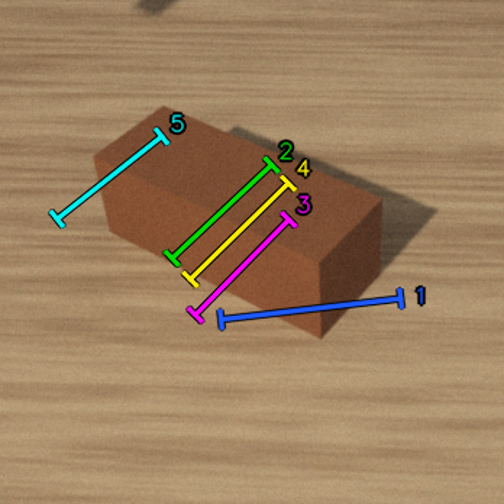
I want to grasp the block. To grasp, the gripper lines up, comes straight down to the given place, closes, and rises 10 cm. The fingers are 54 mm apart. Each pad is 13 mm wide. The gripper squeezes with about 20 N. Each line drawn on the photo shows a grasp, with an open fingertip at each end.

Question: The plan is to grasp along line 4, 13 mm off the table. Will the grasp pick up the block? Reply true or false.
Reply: true
